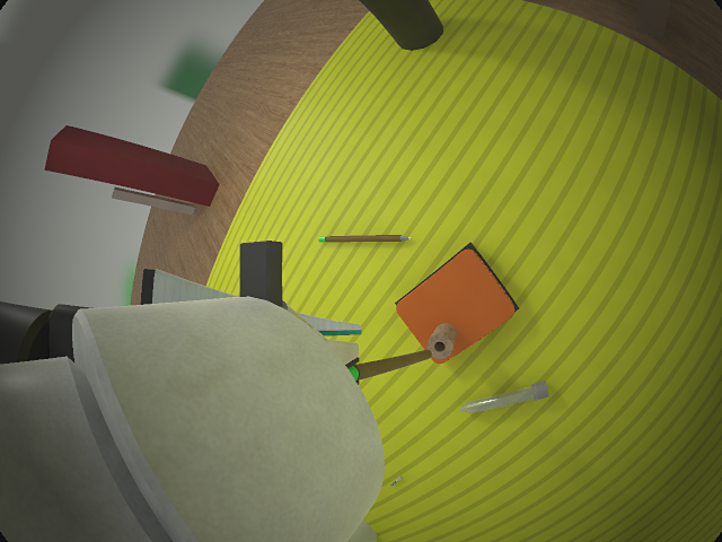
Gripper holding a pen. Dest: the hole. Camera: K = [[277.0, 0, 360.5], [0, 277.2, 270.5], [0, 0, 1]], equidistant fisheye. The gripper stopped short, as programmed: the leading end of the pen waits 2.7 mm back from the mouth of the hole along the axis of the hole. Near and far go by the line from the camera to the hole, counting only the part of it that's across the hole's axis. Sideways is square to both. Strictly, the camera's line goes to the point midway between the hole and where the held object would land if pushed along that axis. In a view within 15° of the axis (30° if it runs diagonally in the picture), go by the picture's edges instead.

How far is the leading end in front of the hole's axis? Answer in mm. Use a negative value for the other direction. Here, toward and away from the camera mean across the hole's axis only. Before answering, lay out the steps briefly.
Leading end at (432, 353), hole at (439, 346)
Gap along the axis ≈ 2.7 mm
Pushed straight in, it lands at (432, 351)
Its miss has a component of 7.5 px away from the viewer
Scale that way ≈ 1.12 px/mm
Offset = 7.5 / 1.12 = 6.7 mm
=> -6.7
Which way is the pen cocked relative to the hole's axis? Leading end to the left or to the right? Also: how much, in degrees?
13 degrees right
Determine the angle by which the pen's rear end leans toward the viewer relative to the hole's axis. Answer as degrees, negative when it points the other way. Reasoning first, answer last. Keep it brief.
Leading end at (432, 353)
50 mm back along its center line: (409, 359)
If it were straight, that would be at (416, 380)
The difference has a component of 13.7 px toward the viewer
At about 1.33 px/mm, that's 13.7 / 1.33 = 10.3 mm
Its rear end leans asin(10.3 / 50) = 12° that way, so its leading end points away from the viewer
=> 12
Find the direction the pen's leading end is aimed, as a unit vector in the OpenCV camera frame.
[0.53, 0.18, 0.83]
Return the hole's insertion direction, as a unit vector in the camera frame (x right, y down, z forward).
[0.43, -0.10, 0.90]
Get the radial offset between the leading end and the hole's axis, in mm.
7.5
